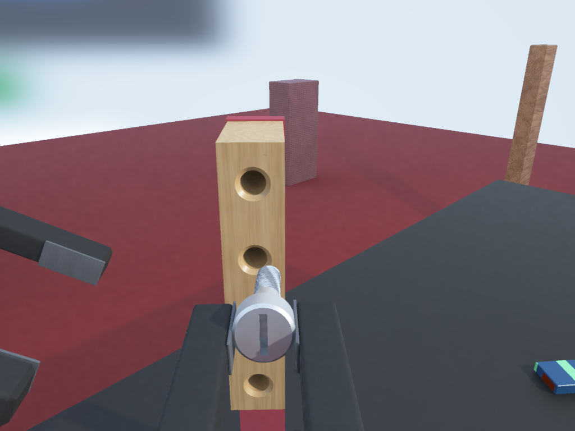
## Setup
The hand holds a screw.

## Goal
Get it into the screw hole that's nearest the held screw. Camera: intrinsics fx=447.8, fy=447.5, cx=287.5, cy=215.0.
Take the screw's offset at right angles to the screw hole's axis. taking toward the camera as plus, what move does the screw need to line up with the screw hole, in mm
-2 mm

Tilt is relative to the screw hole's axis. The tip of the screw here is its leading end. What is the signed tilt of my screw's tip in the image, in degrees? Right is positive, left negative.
2°

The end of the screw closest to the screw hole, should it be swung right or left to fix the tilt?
It should be swung left.

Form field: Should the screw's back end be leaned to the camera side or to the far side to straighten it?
The back end should be leaned 11° to the far side.

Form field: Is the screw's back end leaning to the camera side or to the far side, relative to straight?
The back end leans 11° to the camera side.

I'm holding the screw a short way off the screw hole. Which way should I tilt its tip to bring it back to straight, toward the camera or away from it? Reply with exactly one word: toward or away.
toward

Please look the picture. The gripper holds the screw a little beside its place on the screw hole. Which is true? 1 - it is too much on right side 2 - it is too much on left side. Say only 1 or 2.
1

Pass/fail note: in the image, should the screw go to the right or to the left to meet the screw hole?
To the left

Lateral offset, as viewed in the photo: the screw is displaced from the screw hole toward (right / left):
Right
